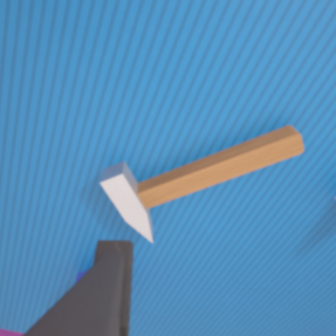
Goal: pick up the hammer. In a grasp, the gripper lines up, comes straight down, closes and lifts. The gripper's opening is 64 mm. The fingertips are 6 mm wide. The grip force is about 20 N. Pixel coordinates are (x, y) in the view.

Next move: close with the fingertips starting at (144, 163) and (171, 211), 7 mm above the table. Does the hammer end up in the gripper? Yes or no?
Yes
